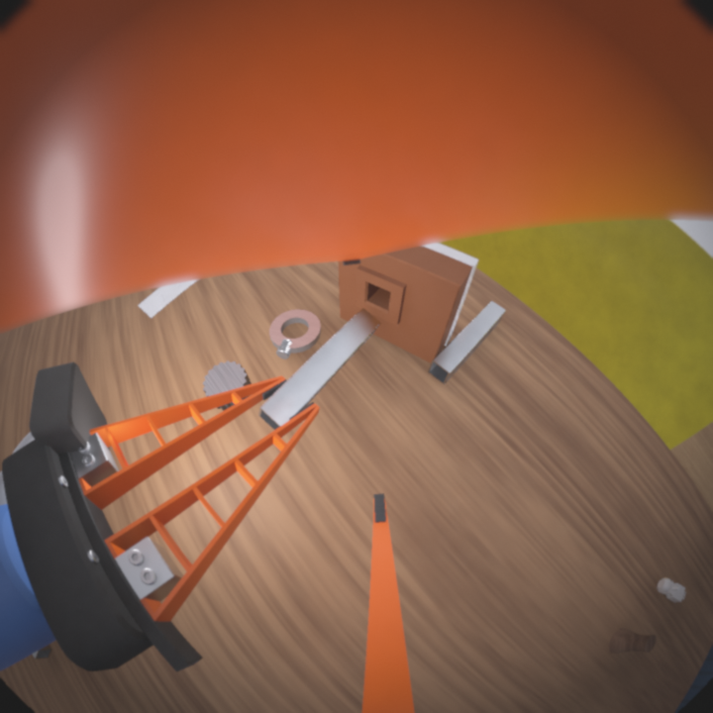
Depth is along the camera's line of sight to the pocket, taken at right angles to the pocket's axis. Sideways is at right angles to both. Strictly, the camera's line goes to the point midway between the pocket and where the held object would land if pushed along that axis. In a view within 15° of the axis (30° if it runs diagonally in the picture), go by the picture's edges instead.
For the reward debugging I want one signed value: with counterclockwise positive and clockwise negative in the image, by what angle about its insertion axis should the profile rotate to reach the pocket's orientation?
21°
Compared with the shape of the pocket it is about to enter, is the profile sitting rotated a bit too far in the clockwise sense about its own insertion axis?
Yes
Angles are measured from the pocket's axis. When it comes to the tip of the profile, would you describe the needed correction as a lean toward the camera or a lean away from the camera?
Toward
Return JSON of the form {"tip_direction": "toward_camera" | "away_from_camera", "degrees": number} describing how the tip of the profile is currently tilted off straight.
{"tip_direction": "away_from_camera", "degrees": 4}
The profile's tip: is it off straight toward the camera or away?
Away, by 4°.
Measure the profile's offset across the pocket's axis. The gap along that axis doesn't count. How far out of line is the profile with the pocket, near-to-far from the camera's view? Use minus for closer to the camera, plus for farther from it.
+9.4 mm
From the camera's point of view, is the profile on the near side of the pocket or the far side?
The far side.
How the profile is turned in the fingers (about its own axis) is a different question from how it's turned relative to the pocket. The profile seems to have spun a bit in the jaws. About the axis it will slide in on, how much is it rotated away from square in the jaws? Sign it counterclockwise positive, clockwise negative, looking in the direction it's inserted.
-21°
